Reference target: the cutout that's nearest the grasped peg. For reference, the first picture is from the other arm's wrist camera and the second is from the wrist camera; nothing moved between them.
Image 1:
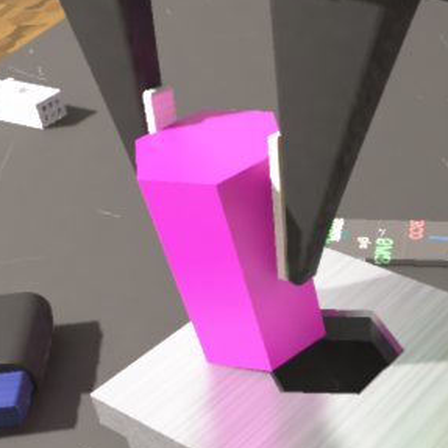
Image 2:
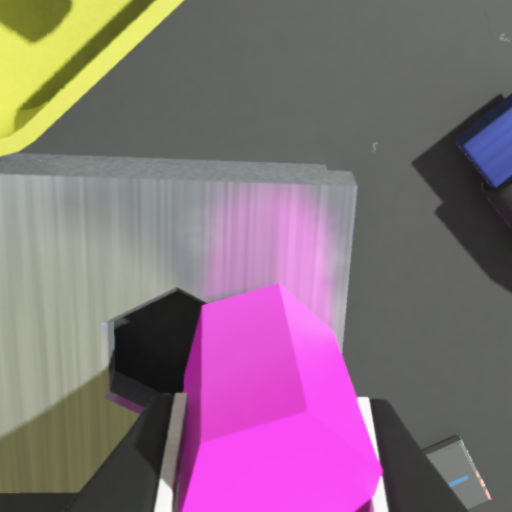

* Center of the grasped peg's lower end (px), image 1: (262, 326)
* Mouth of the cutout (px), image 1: (329, 348)
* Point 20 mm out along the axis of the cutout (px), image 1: (320, 263)
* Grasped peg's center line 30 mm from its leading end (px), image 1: (223, 196)
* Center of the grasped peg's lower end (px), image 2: (259, 352)
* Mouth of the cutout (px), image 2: (176, 362)
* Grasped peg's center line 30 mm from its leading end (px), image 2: (273, 456)
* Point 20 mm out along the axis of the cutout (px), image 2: (165, 436)
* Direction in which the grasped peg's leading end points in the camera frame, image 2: [-0.14, -0.28, 0.95]
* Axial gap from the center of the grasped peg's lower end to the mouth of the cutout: 1 mm
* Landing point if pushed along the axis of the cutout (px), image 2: (259, 348)
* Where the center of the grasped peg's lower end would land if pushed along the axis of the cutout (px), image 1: (263, 332)

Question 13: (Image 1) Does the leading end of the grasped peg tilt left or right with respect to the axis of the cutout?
Right

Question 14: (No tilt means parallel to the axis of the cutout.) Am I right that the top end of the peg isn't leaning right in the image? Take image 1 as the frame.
Yes

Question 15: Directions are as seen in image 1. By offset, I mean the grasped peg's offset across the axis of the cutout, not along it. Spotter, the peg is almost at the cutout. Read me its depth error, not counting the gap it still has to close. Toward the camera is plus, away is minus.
-8 mm

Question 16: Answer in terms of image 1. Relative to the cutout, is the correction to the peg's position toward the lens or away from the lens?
Toward the lens

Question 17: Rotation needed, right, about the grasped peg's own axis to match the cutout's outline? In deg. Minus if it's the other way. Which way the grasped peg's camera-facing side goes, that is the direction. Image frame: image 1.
12

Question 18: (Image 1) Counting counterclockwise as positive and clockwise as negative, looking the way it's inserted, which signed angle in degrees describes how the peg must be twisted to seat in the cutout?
12°

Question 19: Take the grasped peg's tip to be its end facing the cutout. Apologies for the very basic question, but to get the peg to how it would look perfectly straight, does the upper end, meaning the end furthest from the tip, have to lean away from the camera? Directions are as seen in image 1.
Yes

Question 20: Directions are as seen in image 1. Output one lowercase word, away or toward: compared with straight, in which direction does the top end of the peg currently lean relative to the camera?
toward

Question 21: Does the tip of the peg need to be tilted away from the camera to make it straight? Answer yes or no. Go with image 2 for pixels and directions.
no

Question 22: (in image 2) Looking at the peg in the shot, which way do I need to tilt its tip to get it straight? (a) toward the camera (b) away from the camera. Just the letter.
a
